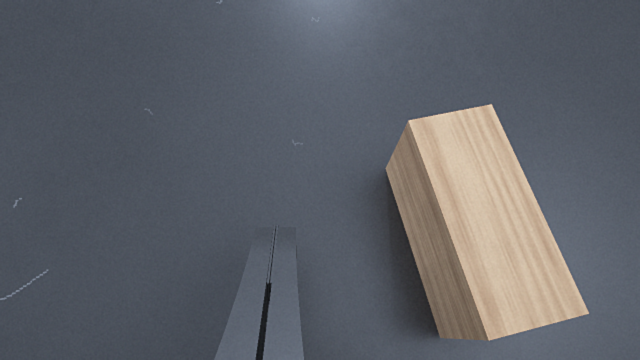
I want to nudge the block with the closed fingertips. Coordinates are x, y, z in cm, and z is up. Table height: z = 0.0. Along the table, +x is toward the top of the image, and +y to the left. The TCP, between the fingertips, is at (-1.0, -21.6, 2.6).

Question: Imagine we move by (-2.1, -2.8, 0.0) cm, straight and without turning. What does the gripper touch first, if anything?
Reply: Nothing

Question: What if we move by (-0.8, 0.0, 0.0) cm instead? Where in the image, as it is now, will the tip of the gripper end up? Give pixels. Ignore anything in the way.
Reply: (275, 259)

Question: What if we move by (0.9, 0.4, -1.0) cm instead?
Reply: (268, 218)

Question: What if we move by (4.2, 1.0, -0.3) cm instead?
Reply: (255, 126)
